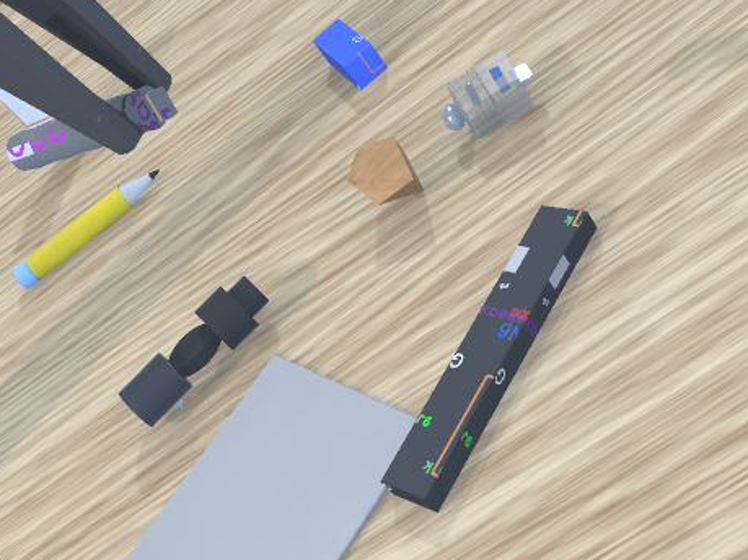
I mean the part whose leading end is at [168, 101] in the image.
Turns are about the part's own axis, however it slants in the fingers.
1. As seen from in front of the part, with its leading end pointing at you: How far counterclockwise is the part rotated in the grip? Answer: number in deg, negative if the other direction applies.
-17
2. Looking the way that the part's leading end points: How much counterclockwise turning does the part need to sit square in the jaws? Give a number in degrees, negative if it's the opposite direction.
-17
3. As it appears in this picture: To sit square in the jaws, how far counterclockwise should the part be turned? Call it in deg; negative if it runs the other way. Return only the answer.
17
